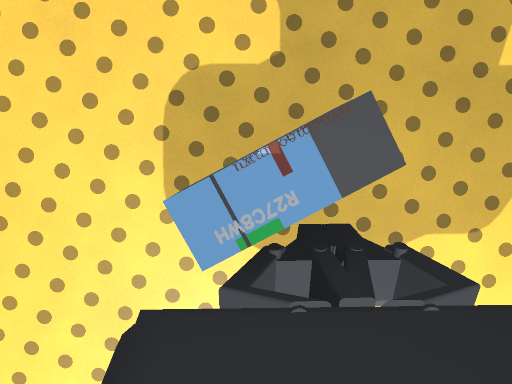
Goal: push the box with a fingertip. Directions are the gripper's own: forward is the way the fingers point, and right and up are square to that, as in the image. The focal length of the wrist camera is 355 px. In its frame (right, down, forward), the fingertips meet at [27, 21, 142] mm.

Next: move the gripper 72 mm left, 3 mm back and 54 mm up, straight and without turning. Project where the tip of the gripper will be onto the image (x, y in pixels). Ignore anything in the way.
[118, 112]

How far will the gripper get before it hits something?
About 7 mm
